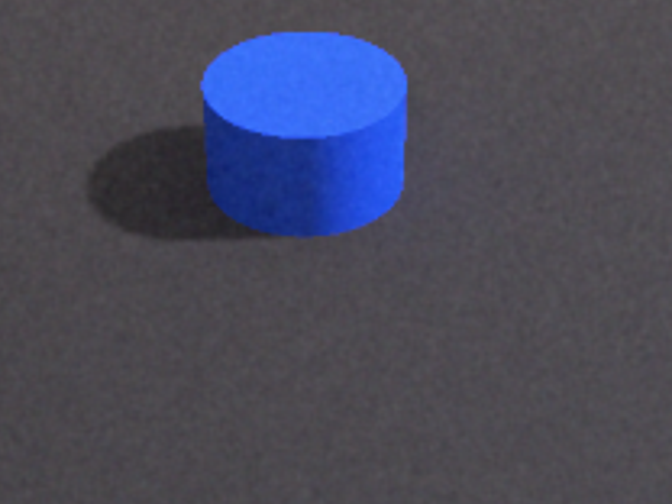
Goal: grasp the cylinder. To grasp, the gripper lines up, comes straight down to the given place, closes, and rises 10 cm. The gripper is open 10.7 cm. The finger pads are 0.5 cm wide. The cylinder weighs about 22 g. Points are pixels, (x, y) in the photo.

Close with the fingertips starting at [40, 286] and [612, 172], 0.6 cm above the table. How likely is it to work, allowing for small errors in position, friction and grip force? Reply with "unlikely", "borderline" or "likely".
unlikely
